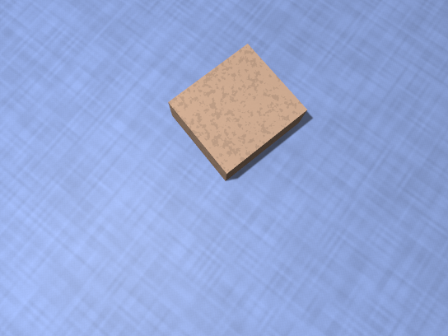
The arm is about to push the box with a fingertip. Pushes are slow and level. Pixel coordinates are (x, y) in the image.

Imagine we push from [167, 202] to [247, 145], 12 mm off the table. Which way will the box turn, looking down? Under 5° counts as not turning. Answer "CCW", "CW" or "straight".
CCW
